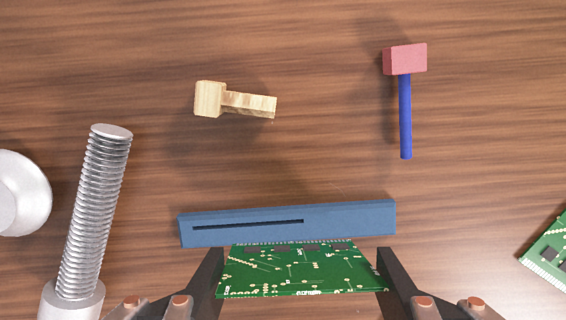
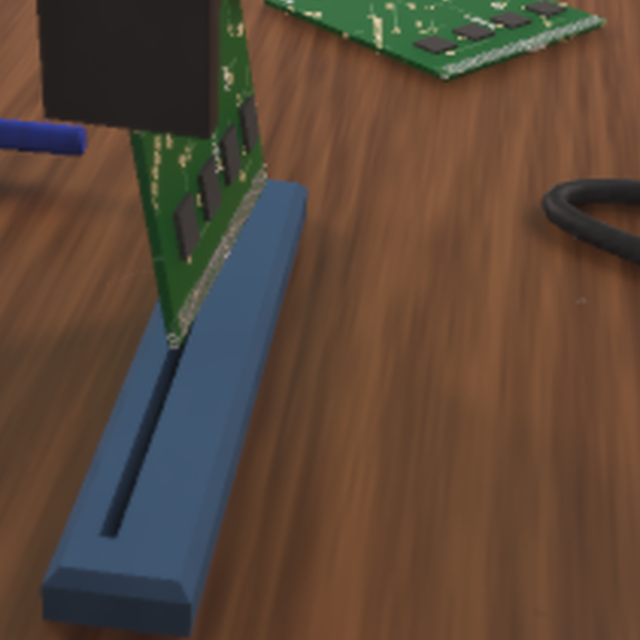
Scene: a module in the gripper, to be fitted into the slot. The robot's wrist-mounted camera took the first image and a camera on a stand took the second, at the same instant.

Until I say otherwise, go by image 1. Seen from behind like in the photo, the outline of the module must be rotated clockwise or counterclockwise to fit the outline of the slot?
counterclockwise
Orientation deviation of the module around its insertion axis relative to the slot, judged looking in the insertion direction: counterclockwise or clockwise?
clockwise
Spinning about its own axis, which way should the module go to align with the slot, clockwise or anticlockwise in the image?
It should go anticlockwise.
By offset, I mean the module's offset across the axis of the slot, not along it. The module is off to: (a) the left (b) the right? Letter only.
b
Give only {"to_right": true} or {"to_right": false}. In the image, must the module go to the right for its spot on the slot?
{"to_right": false}
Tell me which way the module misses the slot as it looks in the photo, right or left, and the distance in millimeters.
Right, 24.3 millimeters
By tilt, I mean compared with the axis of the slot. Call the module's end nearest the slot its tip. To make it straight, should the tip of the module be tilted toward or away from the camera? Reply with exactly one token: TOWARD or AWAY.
TOWARD
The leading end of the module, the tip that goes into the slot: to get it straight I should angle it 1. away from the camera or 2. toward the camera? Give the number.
2
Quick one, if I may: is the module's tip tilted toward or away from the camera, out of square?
Away
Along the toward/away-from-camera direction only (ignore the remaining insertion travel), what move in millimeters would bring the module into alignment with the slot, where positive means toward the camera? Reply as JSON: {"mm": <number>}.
{"mm": 1.4}
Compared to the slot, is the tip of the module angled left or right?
Left.
